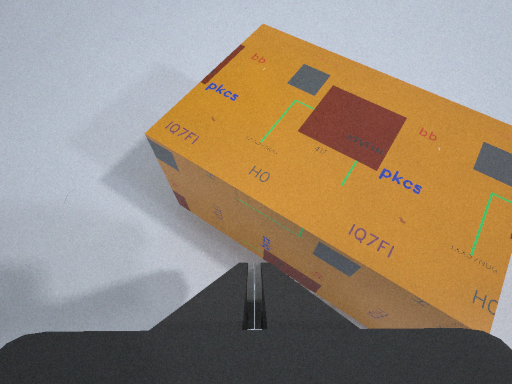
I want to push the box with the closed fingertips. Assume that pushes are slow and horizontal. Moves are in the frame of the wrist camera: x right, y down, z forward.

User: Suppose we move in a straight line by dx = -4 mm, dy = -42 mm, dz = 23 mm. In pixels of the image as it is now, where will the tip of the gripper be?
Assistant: (244, 166)

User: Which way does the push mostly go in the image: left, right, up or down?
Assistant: up

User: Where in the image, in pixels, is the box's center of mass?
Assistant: (326, 177)

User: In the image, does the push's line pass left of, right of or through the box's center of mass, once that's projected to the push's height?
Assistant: Left of it

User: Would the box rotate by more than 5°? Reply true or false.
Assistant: true

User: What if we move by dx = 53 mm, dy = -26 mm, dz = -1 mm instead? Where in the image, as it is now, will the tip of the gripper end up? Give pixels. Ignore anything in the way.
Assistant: (396, 206)

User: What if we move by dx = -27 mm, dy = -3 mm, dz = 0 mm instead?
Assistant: (181, 266)

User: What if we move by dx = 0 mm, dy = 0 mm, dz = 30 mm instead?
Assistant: (254, 257)

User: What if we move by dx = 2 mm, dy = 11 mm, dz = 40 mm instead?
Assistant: (257, 274)
